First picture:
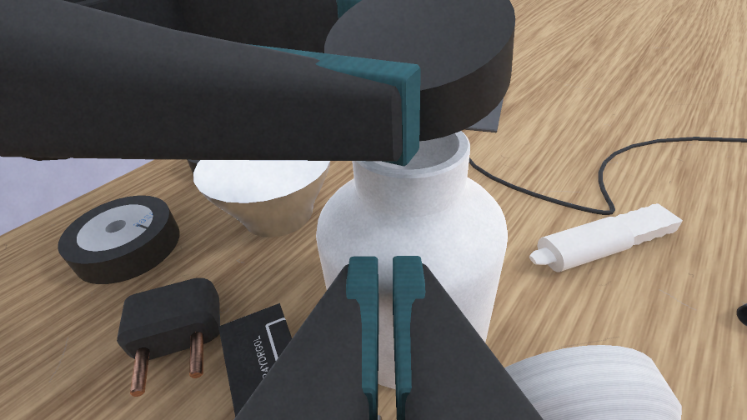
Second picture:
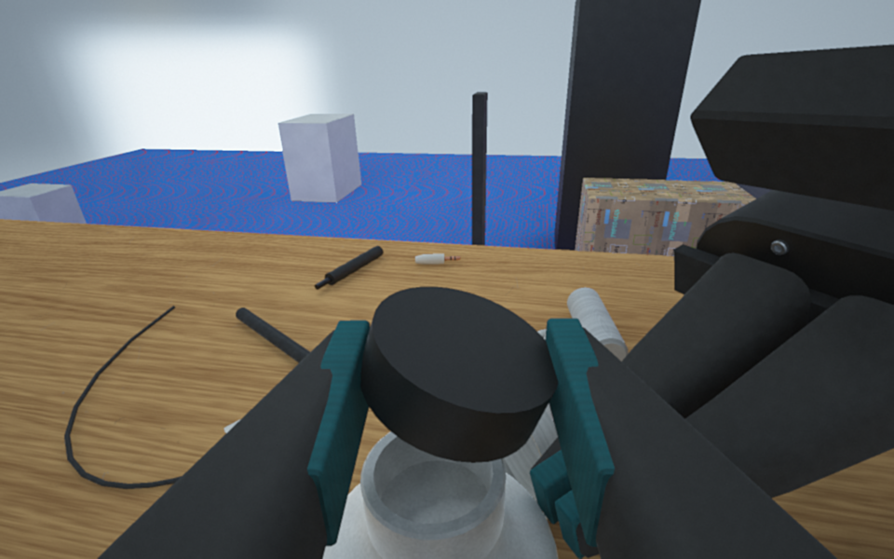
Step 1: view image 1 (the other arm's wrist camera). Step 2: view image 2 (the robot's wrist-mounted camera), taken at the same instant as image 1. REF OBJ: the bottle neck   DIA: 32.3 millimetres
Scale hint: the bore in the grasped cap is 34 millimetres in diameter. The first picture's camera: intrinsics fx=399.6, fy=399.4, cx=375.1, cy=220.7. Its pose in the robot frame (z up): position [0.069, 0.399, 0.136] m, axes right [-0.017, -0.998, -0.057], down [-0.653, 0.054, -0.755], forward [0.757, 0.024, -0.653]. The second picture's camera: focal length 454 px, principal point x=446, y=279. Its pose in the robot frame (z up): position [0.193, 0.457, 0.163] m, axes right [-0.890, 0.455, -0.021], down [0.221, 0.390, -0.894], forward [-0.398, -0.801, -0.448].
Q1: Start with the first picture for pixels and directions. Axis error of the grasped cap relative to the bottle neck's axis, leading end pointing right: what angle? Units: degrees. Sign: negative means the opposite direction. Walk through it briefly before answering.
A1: Leading end at x=422, y=80
10 mm back along its center line: x=416, y=41
If it were straight, that would be at x=423, y=34
The difference has a component of 6.7 px left
At about 4.76 px/mm, that's 6.7 / 4.76 = 1.4 mm
Its tail end leans asin(1.4 / 10) = 8° that way, so its leading end points right
Final answer: 8
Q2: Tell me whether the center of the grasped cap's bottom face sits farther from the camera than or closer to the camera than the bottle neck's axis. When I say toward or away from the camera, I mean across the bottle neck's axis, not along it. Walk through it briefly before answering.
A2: The first picture: leading end at x=422, y=80, bottle neck at x=409, y=142
The second picture: leading end at x=449, y=386, bottle neck at x=433, y=468
Let g be the gap along the axis, d the offset away from the first picture's camera, and s the offset to the right in the first picture
s ≈ 3.0 mm
In the first picture it looks 13.9 mm out along the axis: 0.87 g + 0.5 d - 0.01 s = 13.9
In the second picture it looks 4.3 mm across the axis (right is positive): -0.95 d - 0.3 s = 4.3
Solving: g = 19.2 mm, d = -5.5 mm
Final answer: Closer
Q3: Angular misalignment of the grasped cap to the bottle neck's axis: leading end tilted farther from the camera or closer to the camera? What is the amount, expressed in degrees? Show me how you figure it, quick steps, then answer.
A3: If it were straight, the grasped cap would be seen about 68° from end-on
It's seen about 53° from end-on
Its tail end leans 68 - 53 = 15° closer to the camera, so its leading end points farther from the camera
Final answer: 15° farther
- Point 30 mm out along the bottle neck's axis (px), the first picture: x=409, y=23
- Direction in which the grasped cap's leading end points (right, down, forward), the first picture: [0.22, 0.54, 0.81]
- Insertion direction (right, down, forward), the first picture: [0.06, 0.76, 0.65]
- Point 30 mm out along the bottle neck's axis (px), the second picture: x=427, y=358
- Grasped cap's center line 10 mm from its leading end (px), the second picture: x=463, y=350
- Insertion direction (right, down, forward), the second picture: [0.02, 0.89, 0.45]
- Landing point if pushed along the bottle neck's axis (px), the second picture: x=451, y=451
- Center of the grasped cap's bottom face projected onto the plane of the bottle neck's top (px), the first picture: x=420, y=152
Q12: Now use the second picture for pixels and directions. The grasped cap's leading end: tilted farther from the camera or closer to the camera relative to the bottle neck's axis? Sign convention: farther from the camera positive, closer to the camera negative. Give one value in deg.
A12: 3
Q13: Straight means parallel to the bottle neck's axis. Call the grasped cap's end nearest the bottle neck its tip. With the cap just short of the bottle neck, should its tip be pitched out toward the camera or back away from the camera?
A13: Out toward the camera
